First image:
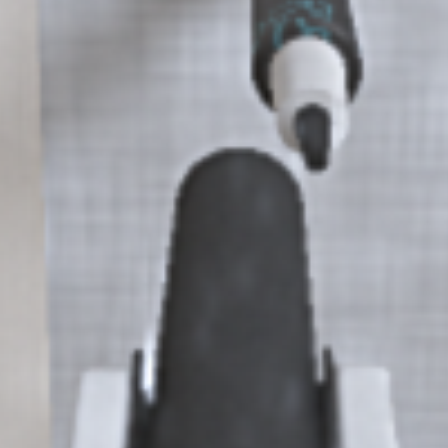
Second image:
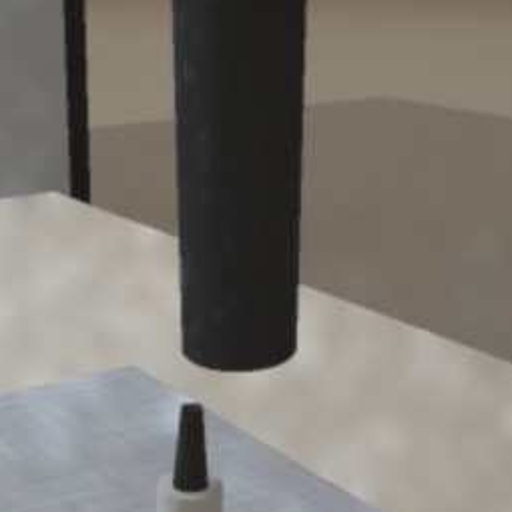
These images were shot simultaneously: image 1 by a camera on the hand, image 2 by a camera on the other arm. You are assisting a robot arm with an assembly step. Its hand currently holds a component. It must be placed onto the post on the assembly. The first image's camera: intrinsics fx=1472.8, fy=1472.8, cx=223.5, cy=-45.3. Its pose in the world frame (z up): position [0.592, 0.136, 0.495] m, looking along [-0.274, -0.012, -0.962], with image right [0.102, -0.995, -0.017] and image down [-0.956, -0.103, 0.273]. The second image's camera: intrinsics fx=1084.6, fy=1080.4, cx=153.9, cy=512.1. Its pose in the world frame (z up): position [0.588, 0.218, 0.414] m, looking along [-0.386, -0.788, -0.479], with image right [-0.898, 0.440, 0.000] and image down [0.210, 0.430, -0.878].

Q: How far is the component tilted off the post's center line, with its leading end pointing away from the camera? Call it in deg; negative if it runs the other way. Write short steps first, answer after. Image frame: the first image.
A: Leading end at (239, 206)
30 mm back along its center line: (235, 379)
If it were straight, that would be at (236, 398)
The difference has a component of 18.7 px towards the camera
At about 12.96 px/mm, that's 18.7 / 12.96 = 1.4 mm
Its rear end leans asin(1.4 / 30) = 3° that way, so its leading end points away from the camera
Answer: 3

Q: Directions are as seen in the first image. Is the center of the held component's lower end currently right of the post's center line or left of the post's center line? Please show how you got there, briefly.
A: Leading end at (239, 206), post at (316, 161)
Gap along the axis ≈ 8.4 mm
Pushed straight on, it lands at (240, 166)
Its miss has a component of 76.8 px left
Scale that way ≈ 10.75 px/mm
Offset = 76.8 / 10.75 = 7.1 mm
Answer: left

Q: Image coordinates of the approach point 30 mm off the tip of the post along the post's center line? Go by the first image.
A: (334, 327)

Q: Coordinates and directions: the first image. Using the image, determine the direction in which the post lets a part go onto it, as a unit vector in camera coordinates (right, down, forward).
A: [0.02, -0.27, 0.96]

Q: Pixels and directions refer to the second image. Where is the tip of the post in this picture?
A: (191, 406)

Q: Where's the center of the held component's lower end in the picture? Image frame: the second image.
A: (239, 351)

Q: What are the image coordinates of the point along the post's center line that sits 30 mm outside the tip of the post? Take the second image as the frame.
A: (197, 111)

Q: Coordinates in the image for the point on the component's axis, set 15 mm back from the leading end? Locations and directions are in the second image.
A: (239, 198)

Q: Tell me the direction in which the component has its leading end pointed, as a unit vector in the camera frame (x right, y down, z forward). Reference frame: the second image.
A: [0.04, 0.86, 0.50]

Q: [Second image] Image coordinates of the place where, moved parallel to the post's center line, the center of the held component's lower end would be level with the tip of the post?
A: (235, 428)
